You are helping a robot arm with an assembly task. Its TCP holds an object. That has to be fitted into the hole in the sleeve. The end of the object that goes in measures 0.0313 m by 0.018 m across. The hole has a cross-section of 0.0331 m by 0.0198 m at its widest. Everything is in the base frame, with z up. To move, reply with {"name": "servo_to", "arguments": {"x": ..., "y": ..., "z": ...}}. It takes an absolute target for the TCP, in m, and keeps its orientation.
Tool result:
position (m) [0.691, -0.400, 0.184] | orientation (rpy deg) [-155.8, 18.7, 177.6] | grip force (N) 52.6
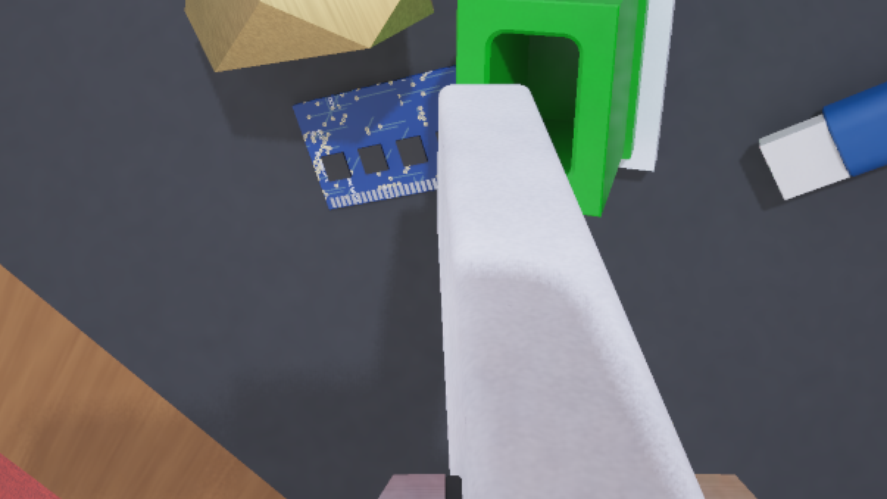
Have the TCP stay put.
{"name": "servo_to", "arguments": {"x": 0.691, "y": -0.400, "z": 0.184}}
